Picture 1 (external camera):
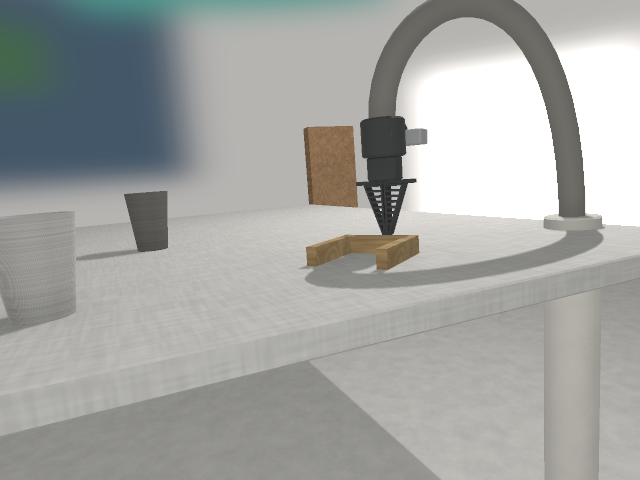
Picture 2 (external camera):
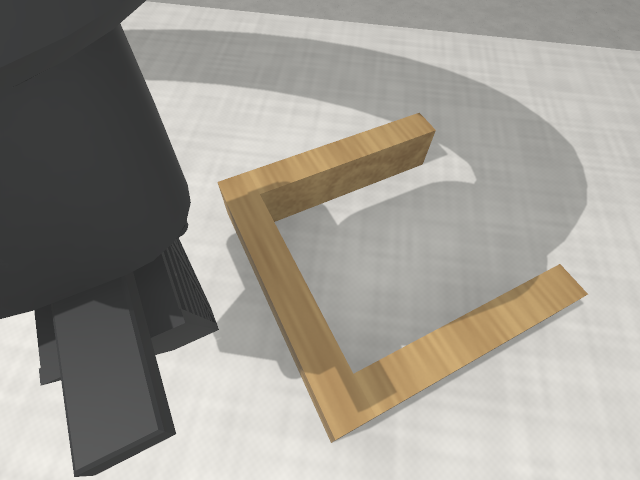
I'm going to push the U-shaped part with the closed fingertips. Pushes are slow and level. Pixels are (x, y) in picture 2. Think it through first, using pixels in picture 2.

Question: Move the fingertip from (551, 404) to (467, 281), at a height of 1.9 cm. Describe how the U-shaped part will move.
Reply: Center of mass: (357, 260)
Looking along the push, its line passes 3.7 cm right of the center of mass.
Pushing on the right turns it counterclockwise.
Answer: It slides, and turns counterclockwise by about 10° (seen from above).
